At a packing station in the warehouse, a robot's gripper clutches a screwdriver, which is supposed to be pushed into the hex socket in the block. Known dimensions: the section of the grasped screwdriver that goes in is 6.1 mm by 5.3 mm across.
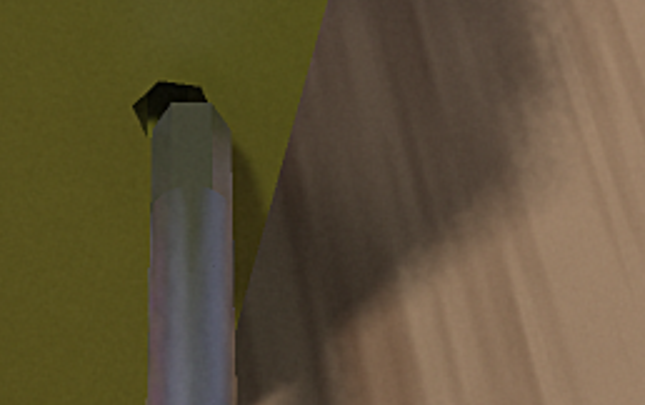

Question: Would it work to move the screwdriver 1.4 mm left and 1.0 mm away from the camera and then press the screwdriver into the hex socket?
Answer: Not yet. Turn the screwdriver 10° clockwise, as seen from its back end. Then make that move, and push it straight in.

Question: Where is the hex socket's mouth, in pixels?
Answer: (173, 112)

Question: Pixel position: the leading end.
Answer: (191, 127)

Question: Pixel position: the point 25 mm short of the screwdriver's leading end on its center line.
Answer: (191, 366)

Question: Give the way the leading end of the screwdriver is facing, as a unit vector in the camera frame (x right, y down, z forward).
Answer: [0.00, -0.80, 0.61]

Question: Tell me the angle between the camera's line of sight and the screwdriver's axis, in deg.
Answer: 40°

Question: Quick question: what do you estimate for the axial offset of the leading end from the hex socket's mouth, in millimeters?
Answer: 3.0 mm

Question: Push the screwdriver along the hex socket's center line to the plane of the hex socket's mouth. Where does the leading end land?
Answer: (191, 102)
